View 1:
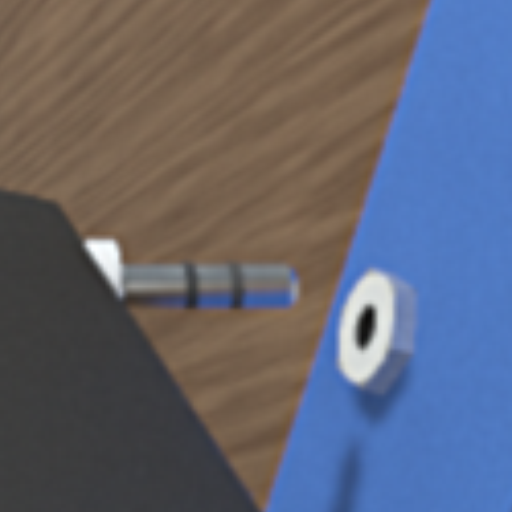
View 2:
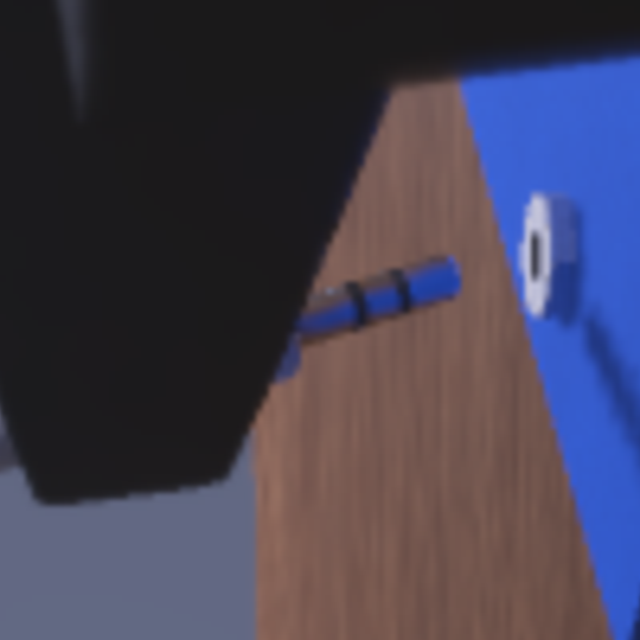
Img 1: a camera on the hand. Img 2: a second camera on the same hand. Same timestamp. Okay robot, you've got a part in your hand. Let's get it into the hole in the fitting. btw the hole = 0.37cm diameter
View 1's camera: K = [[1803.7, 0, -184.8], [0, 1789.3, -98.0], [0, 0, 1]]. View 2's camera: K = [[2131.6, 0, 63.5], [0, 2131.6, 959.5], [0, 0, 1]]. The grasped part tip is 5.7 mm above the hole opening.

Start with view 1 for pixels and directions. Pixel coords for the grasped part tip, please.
(292, 285)
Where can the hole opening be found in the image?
(366, 327)
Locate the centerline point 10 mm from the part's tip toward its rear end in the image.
(164, 286)
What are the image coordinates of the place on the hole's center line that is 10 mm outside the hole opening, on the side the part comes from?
(245, 294)
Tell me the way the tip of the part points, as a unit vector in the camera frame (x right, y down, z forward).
[1.00, 0.00, 0.01]
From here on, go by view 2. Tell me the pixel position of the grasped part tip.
(453, 274)
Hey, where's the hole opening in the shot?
(536, 255)
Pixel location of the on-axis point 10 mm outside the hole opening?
(401, 263)
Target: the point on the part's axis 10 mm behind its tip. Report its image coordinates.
(330, 314)
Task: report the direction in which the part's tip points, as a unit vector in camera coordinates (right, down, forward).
[0.94, -0.33, 0.12]
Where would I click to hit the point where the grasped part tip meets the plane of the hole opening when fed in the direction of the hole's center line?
(529, 270)
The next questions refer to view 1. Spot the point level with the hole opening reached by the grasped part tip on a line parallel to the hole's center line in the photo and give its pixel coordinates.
(360, 303)
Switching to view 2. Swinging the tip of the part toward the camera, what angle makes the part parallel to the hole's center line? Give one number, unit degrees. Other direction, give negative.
11.3
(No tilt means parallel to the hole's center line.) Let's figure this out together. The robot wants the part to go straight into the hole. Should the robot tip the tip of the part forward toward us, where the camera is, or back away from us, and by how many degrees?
Forward toward us, 11.3 degrees.
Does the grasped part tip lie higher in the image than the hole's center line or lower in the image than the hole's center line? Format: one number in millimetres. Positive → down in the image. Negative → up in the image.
1.0
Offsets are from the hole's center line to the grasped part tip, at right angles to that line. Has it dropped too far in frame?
Yes
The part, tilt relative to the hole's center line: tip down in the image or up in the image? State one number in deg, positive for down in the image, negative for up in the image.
-13.2
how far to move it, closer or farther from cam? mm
closer, 2.3 mm
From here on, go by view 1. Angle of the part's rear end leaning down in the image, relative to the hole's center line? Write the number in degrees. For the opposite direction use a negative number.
15.7
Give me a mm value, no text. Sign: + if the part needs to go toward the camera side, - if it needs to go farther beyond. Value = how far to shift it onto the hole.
1.9
